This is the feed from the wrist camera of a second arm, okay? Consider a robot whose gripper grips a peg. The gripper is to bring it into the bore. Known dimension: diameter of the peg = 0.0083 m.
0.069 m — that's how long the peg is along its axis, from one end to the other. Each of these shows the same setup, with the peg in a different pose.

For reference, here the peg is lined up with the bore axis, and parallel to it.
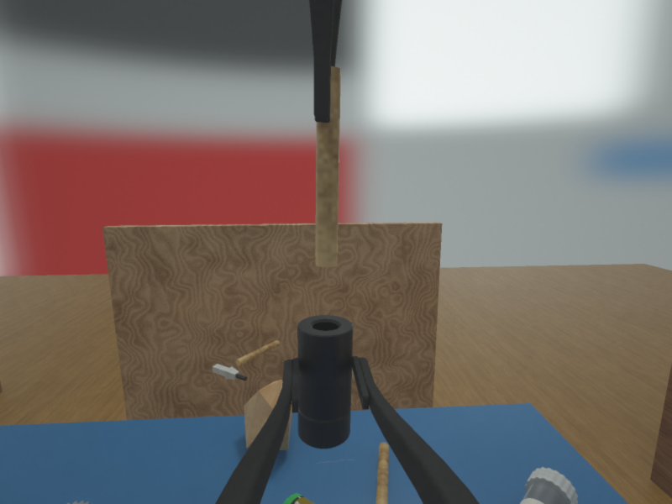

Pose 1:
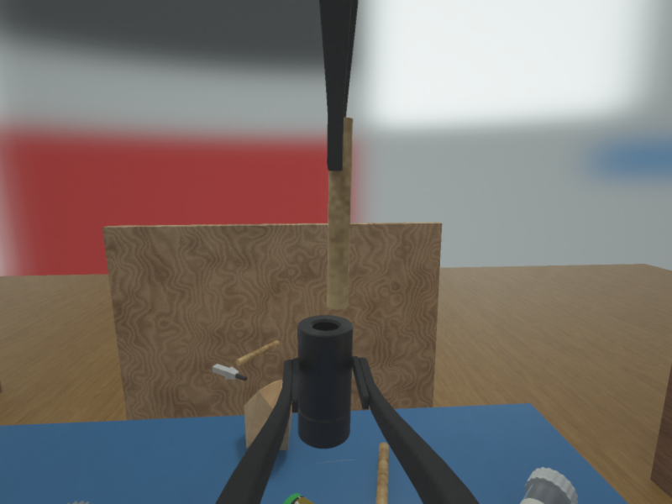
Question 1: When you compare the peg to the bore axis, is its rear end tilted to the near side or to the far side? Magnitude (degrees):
0.0 degrees
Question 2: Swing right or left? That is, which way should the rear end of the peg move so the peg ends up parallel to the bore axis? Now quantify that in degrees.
0.0 degrees

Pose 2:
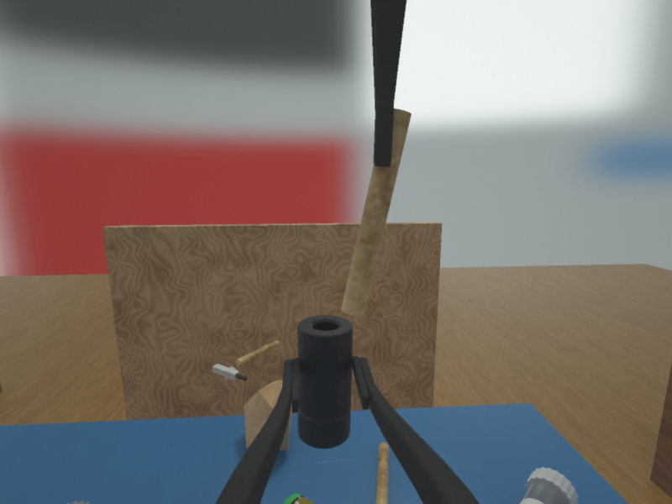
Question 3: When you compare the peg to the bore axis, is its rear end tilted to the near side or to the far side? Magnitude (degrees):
Near side, 0.3 degrees
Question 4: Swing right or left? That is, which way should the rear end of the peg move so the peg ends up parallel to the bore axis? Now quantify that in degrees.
Left, 10.8 degrees

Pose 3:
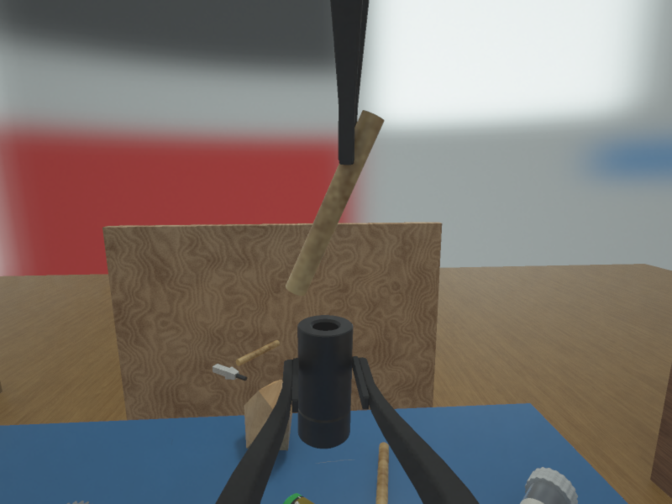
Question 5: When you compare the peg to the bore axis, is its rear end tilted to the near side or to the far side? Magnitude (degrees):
Near side, 4.2 degrees
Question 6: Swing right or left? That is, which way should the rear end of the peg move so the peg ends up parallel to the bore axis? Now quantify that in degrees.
Left, 22.9 degrees

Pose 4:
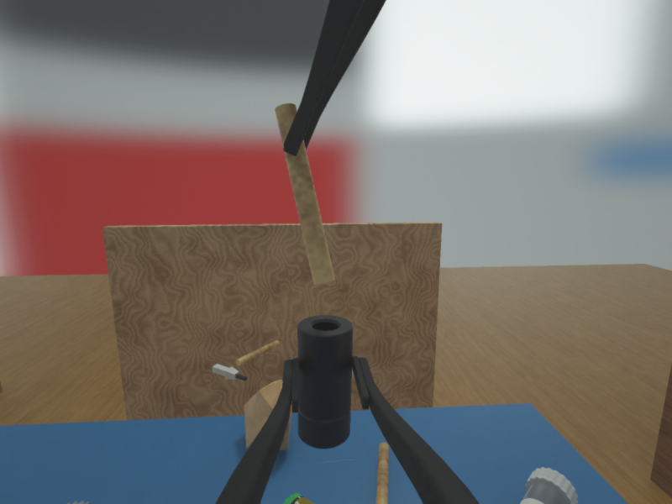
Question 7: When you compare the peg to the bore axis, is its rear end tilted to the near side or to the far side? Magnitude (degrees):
Far side, 10.9 degrees
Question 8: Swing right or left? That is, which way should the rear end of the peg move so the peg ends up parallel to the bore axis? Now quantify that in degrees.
Right, 13.4 degrees

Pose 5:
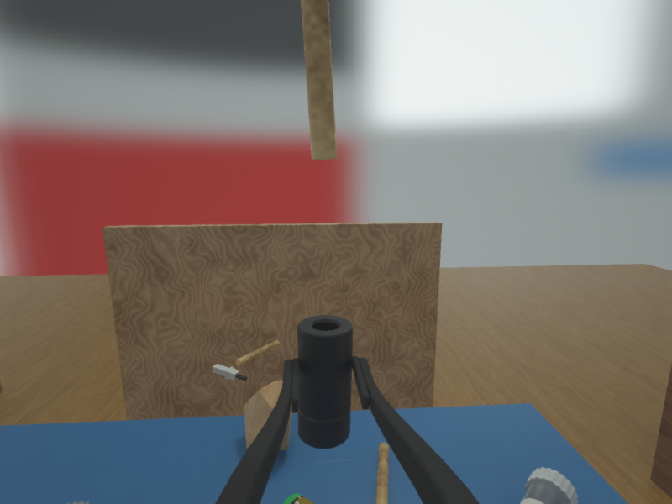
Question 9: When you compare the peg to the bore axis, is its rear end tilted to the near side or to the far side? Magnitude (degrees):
Near side, 0.3 degrees
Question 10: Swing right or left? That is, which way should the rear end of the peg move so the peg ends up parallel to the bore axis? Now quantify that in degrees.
Right, 4.3 degrees

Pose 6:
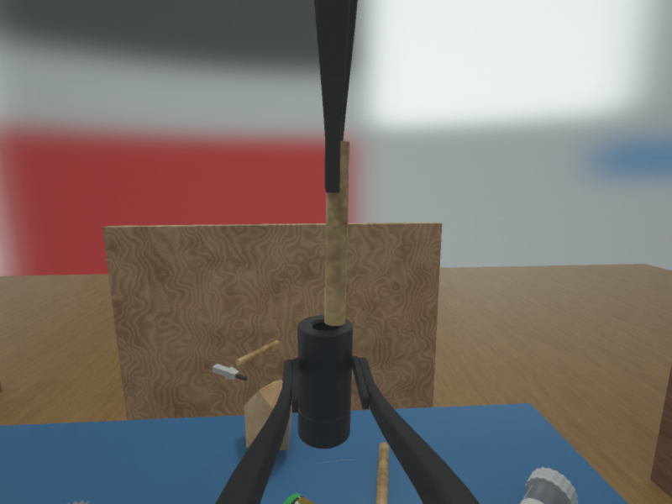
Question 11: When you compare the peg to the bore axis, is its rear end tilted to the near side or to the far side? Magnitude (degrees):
Far side, 0.9 degrees
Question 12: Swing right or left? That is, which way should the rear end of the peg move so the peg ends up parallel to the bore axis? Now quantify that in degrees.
Left, 0.2 degrees

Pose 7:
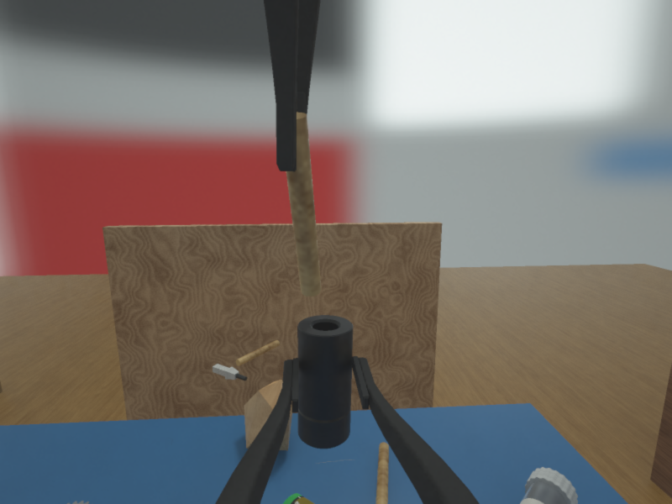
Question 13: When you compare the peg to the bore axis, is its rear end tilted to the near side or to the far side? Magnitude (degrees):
Near side, 23.6 degrees
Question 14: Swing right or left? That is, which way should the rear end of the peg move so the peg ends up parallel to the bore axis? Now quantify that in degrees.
Right, 4.3 degrees
